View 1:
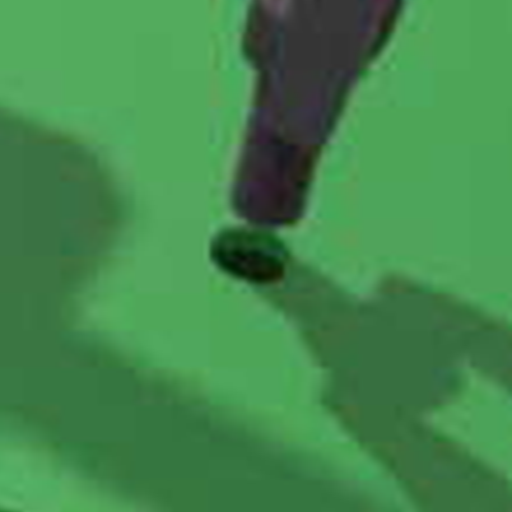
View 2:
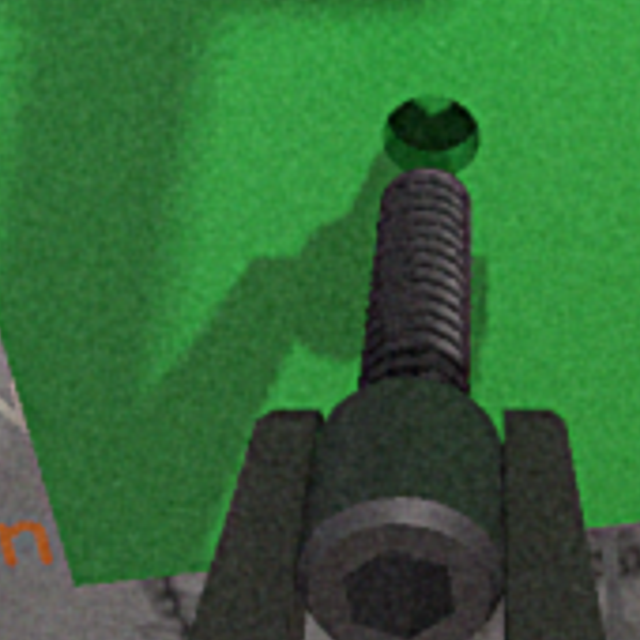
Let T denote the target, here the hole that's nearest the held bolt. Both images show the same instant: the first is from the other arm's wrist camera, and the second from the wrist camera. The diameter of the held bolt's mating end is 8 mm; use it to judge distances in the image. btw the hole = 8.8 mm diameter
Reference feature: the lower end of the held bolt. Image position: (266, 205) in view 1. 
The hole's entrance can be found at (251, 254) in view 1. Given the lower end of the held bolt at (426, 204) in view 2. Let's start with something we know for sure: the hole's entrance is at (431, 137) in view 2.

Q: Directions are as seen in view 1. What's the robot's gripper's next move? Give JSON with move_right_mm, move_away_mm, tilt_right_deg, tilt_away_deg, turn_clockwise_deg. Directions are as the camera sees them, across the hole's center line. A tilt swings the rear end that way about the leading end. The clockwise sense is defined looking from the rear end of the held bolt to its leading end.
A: {"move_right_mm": -0.2, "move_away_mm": 0.1, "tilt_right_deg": 0, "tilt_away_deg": 0, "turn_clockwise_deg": 0}
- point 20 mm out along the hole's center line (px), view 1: (288, 105)
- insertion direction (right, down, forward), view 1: [-0.05, 0.73, 0.68]
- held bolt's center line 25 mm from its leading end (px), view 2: (403, 541)
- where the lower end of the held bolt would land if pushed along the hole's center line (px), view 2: (430, 139)
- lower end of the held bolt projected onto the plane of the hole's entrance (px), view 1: (253, 255)
